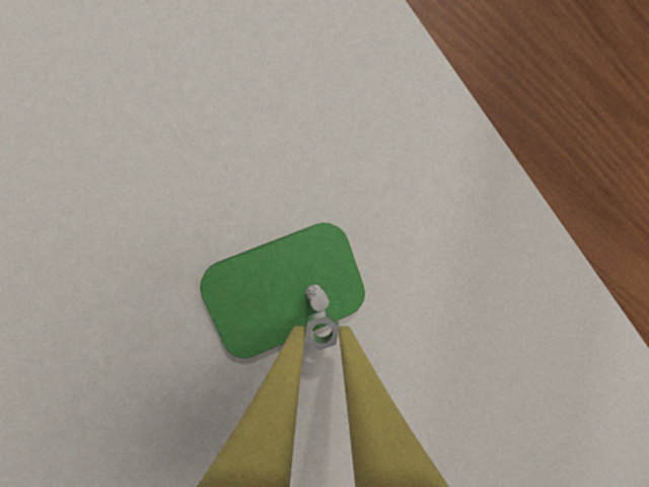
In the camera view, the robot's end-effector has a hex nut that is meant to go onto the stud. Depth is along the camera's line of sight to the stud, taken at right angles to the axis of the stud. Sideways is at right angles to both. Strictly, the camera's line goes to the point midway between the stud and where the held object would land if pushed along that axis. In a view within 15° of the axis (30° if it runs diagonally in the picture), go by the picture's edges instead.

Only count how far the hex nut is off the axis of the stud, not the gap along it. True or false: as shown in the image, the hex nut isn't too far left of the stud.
False

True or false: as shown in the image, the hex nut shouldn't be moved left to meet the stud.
True

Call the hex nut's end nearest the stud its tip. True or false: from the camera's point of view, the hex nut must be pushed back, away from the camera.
False

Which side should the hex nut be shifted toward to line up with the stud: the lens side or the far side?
the lens side

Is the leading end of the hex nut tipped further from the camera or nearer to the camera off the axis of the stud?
Further

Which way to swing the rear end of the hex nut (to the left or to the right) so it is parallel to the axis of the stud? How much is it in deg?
10.3° right

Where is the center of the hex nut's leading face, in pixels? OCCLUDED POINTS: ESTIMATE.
[321, 326]

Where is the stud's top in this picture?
[320, 302]

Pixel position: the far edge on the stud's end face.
[324, 309]

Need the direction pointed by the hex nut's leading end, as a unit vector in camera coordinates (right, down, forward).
[-0.01, -0.16, 0.99]

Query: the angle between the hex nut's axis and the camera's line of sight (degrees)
21.8

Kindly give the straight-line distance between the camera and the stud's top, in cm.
16.0 cm

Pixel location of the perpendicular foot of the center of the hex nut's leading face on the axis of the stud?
[322, 305]

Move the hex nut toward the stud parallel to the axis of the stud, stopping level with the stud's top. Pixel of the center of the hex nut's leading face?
[319, 323]
